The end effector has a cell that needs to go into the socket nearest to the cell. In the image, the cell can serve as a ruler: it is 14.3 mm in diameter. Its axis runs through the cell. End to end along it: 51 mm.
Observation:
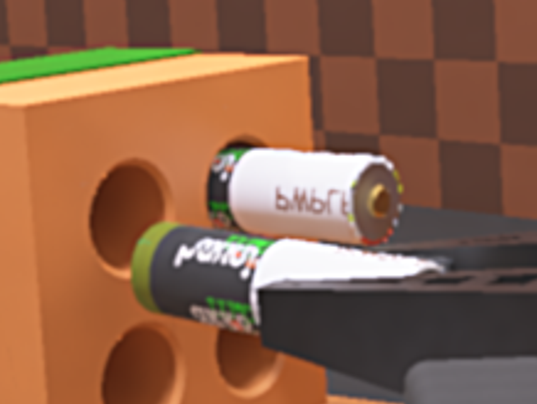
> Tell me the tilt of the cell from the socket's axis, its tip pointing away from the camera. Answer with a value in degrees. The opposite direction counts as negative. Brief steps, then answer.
Tip at (160, 267)
10 mm back along its center line: (209, 276)
If it were straight, that would be at (208, 273)
The difference has a component of 1.3 px away from the camera
At about 4.45 px/mm, that's 1.3 / 4.45 = 0.3 mm
Its rear end leans asin(0.3 / 10) = 2° that way, so its tip points towards the camera
Final answer: -2

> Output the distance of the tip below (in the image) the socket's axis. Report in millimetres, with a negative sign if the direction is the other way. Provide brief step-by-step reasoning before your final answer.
Tip at (160, 267), socket at (132, 218)
Gap along the axis ≈ 10.7 mm
Pushed straight in, it lands at (112, 261)
Its miss has a component of 45.4 px down in the image
Scale that way ≈ 6.27 px/mm
Offset = 45.4 / 6.27 = 7.2 mm
Final answer: 7.2

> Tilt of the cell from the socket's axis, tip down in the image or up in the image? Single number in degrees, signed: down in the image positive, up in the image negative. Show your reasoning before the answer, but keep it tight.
Tip at (160, 267)
10 mm back along its center line: (209, 276)
If it were straight, that would be at (208, 273)
The difference has a component of 2.6 px down in the image
At about 6.62 px/mm, that's 2.6 / 6.62 = 0.4 mm
Its rear end leans asin(0.4 / 10) = 2° that way, so its tip points up in the image
Final answer: -2

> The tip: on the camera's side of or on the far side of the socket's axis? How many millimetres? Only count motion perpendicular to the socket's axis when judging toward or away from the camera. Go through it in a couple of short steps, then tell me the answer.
Tip at (160, 267), socket at (132, 218)
Gap along the axis ≈ 10.7 mm
Pushed straight in, it lands at (112, 261)
Its miss has a component of 15.0 px towards the camera
Scale that way ≈ 4.46 px/mm
Offset = 15.0 / 4.46 = 3.4 mm
Final answer: 3.4 mm to the camera's side

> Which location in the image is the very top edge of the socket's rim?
(139, 165)

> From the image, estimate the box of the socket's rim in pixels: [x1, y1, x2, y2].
[93, 164, 170, 271]

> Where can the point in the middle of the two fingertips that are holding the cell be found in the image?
(320, 294)

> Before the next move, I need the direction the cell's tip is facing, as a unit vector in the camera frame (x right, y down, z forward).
[-0.79, -0.08, 0.61]

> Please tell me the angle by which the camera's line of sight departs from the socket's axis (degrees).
45

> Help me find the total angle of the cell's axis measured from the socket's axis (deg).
3
